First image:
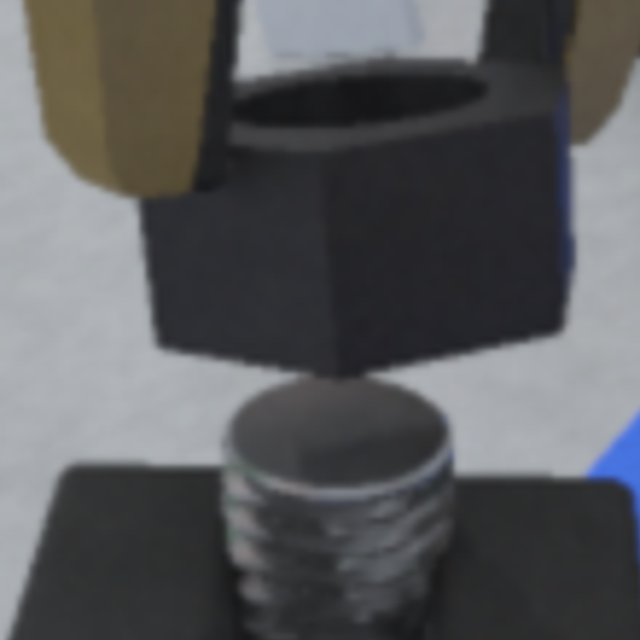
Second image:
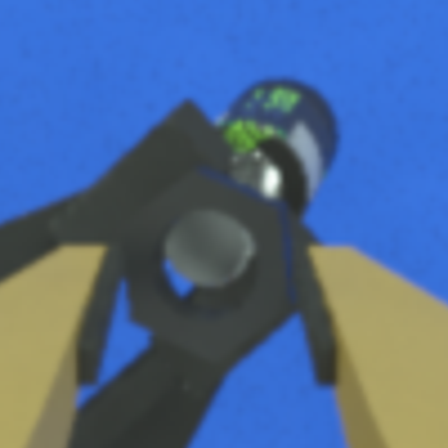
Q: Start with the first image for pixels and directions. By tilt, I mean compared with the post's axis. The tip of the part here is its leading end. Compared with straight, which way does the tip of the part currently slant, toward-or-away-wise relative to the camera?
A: Toward the camera

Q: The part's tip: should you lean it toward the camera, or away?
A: away

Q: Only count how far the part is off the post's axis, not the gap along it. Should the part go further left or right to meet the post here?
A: left

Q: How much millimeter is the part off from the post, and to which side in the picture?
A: 1.7 mm to the right

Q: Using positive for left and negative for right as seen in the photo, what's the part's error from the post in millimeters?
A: -1.7 mm

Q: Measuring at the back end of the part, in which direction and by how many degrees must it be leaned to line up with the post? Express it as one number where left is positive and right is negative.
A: -5°

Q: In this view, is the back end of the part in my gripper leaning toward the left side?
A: Yes

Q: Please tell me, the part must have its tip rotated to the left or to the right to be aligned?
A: To the left.

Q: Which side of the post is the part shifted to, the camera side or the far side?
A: The far side, 2.0 mm.

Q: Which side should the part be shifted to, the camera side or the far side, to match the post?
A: The camera side, 2.0 mm.

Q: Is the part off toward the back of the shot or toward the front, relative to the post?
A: Toward the back
